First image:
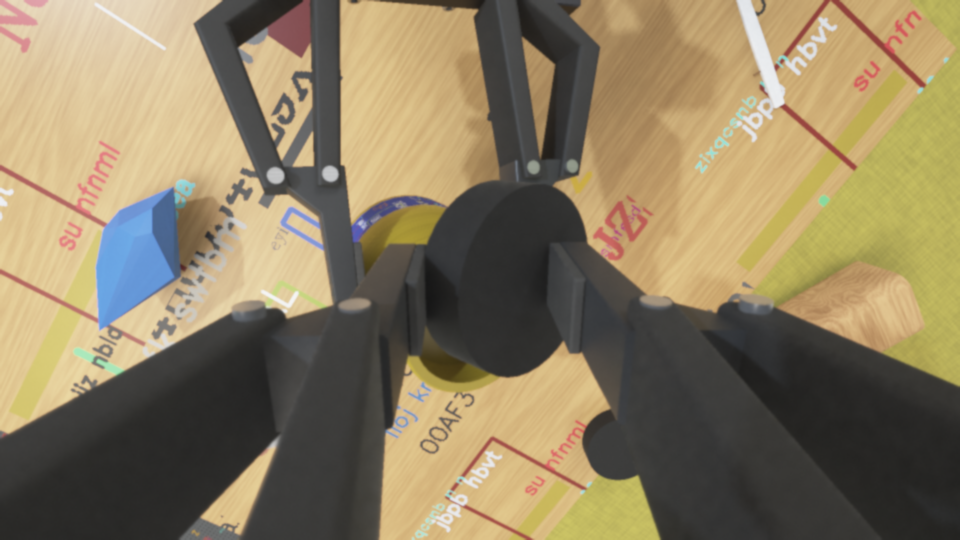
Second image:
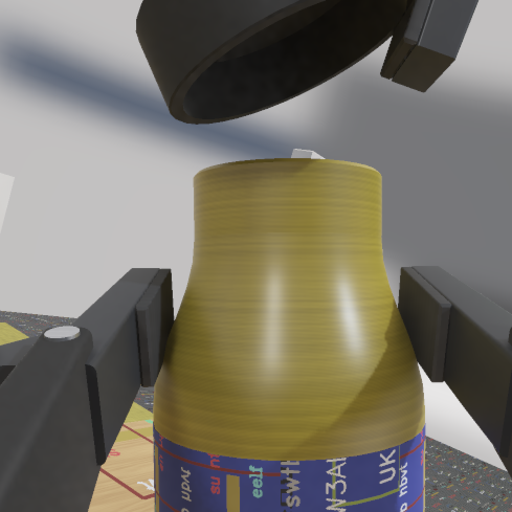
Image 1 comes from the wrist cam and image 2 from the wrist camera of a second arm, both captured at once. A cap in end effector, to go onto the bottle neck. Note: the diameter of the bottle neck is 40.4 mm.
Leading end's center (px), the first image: [491, 272]
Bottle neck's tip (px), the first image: [469, 331]
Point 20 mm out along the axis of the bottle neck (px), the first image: [496, 361]
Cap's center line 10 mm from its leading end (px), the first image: [521, 280]
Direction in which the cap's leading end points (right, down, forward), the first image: [-0.69, -0.21, 0.69]
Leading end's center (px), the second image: [293, 63]
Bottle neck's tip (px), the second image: [287, 176]
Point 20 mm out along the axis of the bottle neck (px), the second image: [286, 82]
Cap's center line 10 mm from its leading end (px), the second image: [270, 8]
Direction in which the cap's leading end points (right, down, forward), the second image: [0.39, 0.91, 0.09]
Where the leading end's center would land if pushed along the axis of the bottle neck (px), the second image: [293, 154]
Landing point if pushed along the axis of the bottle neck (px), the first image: [470, 257]

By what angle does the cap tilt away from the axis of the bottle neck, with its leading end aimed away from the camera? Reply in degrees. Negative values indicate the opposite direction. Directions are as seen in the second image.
3

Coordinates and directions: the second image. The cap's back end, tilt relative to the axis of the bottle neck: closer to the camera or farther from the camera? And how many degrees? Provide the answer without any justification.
Closer, 3°

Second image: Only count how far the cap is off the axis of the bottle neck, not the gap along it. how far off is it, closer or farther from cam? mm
closer, 22 mm

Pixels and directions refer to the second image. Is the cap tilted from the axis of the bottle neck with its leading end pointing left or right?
Right

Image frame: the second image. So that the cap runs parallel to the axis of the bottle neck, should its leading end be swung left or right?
Left

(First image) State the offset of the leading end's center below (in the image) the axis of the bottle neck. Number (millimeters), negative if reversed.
-23

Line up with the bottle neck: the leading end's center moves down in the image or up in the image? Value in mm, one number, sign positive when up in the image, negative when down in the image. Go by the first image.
-23

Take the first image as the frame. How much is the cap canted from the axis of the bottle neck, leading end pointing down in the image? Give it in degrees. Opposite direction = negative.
1
